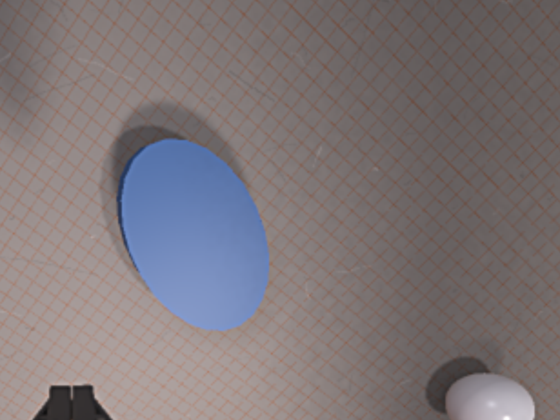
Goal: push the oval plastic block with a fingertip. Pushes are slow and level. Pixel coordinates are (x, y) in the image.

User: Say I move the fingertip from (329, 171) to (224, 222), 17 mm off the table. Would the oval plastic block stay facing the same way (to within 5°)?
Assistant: Yes

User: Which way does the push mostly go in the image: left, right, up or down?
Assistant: left
